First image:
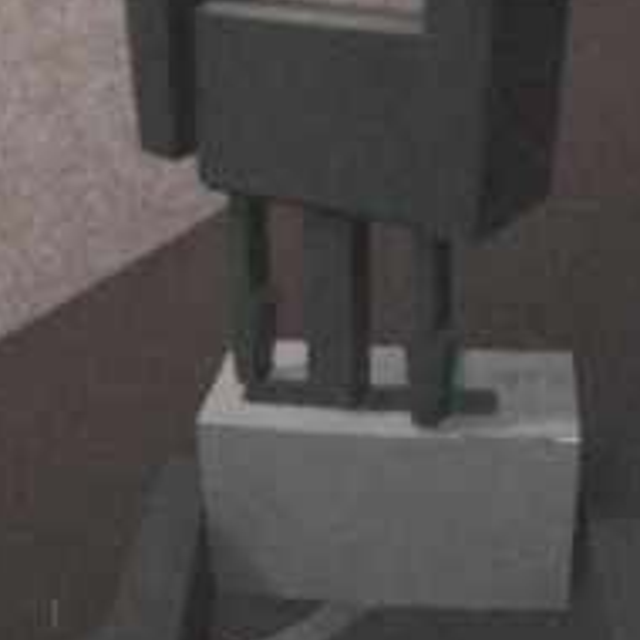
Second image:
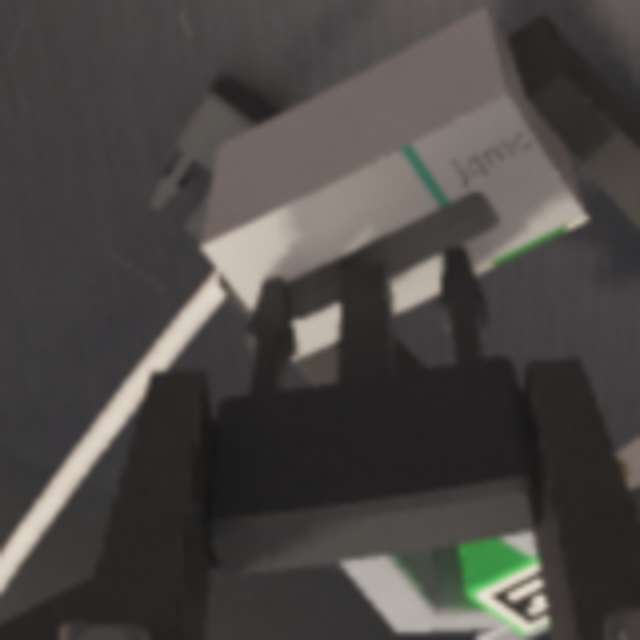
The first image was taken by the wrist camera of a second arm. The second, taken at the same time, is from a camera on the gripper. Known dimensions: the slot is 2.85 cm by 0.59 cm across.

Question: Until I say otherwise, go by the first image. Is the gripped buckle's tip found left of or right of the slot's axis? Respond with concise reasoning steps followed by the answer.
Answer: Leading end at [339, 397], slot at [370, 397]
Gap along the axis ≈ 0.5 mm
Pushed straight in, it lands at [339, 401]
Its miss has a component of 30.4 px left
Scale that way ≈ 9.07 px/mm
Offset = 30.4 / 9.07 = 3.4 mm
Final answer: left

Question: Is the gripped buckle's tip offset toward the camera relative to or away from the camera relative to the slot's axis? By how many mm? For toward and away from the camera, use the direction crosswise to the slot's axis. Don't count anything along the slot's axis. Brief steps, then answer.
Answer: The first image: leading end at [339, 397], slot at [370, 397]
The second image: leading end at [366, 278], slot at [385, 258]
Let g be the gap along the axis, d the offset away from the first image's camera, and s the offset to the right in the first image
s ≈ -3.3 mm
In the first image it looks 0.1 mm out along the axis: 0.86 g + 0.52 d + 0.01 s = 0.1
In the second image it looks 2.3 mm out along the axis: 0.56 g - 0.67 d - 0.48 s = 2.3
Solving: g = 0.5 mm, d = -0.6 mm
Final answer: 0.6 mm toward

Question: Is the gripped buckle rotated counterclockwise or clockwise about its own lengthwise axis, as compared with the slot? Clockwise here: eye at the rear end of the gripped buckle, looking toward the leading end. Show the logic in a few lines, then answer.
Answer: Across its leading end, its midline runs from [244, 372] to [442, 420]
Matched to the slot, that would run from [231, 388] to [450, 402]
So it's rolled about 19° clockwise
Final answer: clockwise

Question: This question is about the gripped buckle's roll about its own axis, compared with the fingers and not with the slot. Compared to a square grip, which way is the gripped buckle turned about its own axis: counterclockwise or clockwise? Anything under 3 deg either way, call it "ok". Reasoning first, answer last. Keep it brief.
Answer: Across its leading end, its midline runs from [244, 372] to [442, 420]
Square in the fingers, that would run from [255, 365] to [433, 429]
So it's rolled about 10° counterclockwise
Final answer: counterclockwise

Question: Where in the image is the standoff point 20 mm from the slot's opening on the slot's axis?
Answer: [367, 236]

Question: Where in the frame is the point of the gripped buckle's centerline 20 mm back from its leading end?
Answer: [336, 232]

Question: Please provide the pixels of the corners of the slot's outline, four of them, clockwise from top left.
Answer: [249, 376], [499, 389], [498, 416], [238, 402]

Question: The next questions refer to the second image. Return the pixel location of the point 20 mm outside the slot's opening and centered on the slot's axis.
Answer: [390, 362]

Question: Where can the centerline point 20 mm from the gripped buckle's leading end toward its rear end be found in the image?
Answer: [368, 381]

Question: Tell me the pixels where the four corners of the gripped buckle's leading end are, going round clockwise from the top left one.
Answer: [261, 278], [465, 245], [472, 276], [270, 309]

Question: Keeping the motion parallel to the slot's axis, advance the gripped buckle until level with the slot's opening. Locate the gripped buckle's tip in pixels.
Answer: [366, 276]

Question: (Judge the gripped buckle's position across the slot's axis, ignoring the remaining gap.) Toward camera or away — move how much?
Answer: 2.5 mm toward the camera.

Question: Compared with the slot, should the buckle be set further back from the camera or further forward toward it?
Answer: Further forward
